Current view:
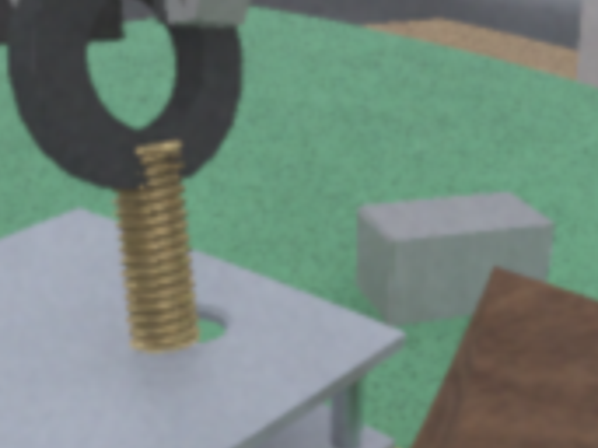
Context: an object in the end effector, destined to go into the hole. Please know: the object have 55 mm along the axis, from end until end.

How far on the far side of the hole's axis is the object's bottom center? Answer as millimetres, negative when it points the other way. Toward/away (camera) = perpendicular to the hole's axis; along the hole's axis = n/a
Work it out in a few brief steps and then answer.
Bottom at [165, 342], hole at [190, 323]
Gap along the axis ≈ 1.2 mm
Pushed straight in, it lands at [165, 349]
Its miss has a component of 24.4 px to the near side
Scale that way ≈ 3.54 px/mm
Offset = 24.4 / 3.54 = 6.9 mm
Answer: -6.9
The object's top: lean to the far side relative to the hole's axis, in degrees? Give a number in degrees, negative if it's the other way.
13
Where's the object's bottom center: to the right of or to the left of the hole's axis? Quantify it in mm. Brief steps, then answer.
Bottom at [165, 342], hole at [190, 323]
Gap along the axis ≈ 1.2 mm
Pushed straight in, it lands at [165, 349]
Its miss has a component of 27.0 px left
Scale that way ≈ 7.11 px/mm
Offset = 27.0 / 7.11 = 3.8 mm
Answer: Left, 3.8 mm
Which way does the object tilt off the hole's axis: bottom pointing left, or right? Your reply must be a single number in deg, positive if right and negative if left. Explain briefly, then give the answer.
Bottom at [165, 342]
30 mm back along its center line: [141, 121]
If it were straight, that would be at [144, 128]
The difference has a component of 4.0 px left
At about 8.06 px/mm, that's 4.0 / 8.06 = 0.5 mm
Its top leans asin(0.5 / 30) = 1° that way, so its bottom points right
Answer: 1
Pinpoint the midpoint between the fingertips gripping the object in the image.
[139, 32]
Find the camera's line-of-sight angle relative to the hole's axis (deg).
61°
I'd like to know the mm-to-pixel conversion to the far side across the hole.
3.4
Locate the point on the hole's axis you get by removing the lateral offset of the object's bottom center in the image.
[190, 315]
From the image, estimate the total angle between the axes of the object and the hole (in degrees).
13°
